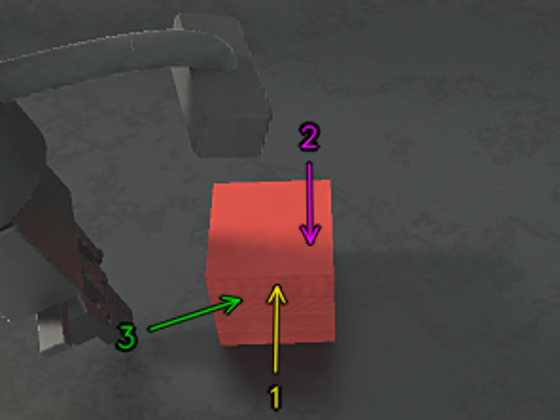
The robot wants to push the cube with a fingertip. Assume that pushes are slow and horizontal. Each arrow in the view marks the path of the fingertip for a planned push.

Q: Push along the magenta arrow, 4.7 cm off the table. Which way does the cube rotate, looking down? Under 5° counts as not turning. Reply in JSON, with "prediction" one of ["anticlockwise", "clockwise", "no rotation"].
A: {"prediction": "clockwise"}
